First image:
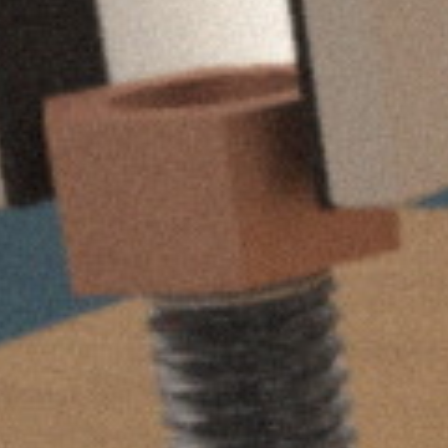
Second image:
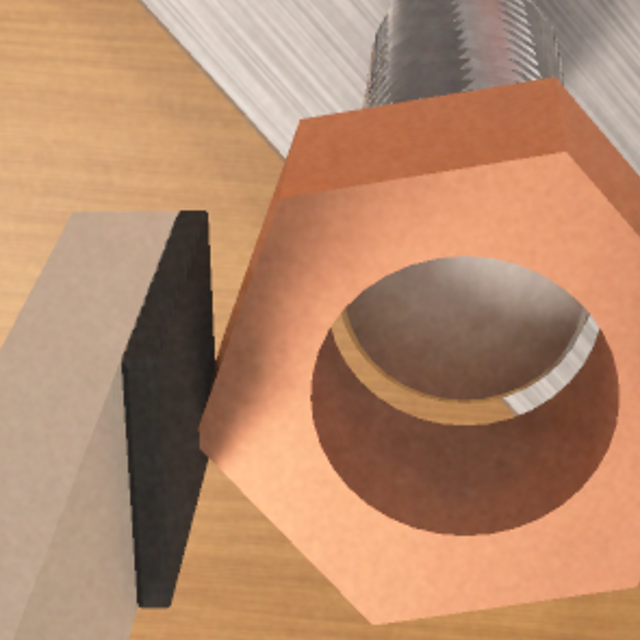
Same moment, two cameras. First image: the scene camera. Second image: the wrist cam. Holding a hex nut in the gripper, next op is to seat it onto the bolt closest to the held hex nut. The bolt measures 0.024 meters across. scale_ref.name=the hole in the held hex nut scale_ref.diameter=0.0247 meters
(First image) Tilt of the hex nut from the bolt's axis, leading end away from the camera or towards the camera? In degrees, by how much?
0.0°
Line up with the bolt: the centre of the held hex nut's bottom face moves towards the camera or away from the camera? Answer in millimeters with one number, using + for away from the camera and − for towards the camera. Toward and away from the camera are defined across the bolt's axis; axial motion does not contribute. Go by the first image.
0.0
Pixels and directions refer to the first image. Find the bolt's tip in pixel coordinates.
(237, 273)
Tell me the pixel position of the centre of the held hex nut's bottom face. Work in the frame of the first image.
(234, 254)
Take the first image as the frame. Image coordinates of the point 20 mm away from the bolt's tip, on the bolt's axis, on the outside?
(213, 112)
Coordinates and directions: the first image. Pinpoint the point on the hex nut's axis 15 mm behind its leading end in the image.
(216, 134)
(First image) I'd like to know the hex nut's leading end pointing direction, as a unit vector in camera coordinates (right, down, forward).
[0.09, 0.96, 0.25]
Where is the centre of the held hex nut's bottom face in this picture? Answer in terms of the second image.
(465, 301)
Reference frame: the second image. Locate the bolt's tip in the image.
(464, 291)
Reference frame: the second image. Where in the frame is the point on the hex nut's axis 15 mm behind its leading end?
(465, 371)
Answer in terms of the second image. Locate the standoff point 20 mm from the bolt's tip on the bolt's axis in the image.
(464, 385)
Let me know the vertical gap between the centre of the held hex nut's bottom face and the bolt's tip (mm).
2.3
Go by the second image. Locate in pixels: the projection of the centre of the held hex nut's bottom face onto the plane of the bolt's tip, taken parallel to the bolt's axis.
(465, 291)
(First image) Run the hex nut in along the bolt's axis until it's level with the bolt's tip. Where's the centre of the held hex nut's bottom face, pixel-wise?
(237, 273)
